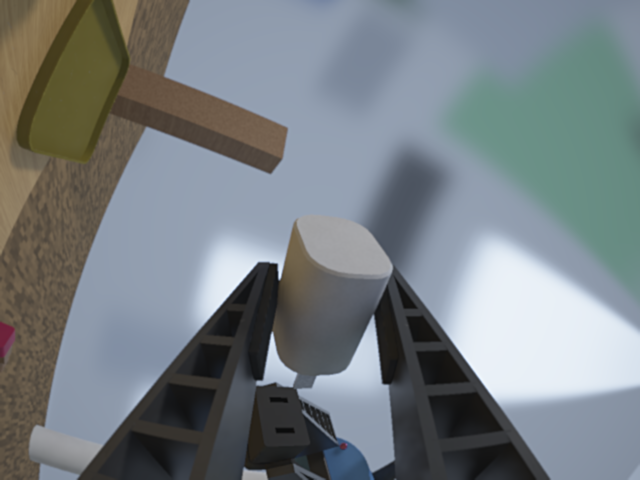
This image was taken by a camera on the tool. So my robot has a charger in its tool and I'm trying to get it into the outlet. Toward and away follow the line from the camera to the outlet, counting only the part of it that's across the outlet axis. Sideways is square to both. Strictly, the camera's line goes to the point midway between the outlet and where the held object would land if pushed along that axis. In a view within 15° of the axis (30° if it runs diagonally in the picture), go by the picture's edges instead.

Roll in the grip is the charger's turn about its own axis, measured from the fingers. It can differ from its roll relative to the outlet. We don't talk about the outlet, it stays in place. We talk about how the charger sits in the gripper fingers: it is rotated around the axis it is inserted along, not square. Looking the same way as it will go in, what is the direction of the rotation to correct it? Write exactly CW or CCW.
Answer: CW
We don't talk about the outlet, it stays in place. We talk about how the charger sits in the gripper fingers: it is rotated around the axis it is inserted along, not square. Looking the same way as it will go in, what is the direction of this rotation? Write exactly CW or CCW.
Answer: CCW
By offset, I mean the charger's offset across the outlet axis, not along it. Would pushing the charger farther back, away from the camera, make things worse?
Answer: Yes
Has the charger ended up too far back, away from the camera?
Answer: Yes
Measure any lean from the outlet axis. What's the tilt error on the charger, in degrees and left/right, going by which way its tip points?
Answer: 9.8° right
